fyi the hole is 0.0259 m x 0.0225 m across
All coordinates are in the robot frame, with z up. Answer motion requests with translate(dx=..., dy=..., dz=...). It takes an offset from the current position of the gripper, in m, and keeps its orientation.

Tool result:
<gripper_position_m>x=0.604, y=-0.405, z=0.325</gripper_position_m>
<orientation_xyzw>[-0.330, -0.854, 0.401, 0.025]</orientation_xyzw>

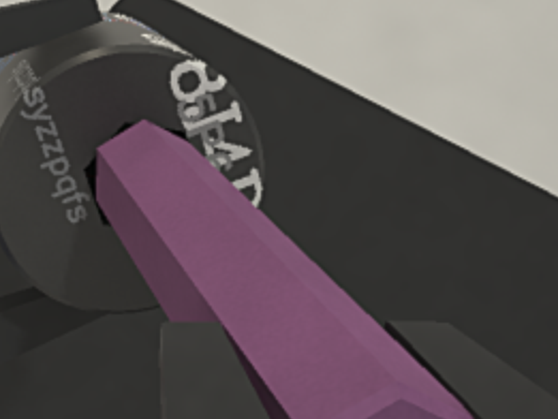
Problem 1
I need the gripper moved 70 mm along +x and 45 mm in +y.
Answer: translate(dx=0.070, dy=0.045, dz=0.000)
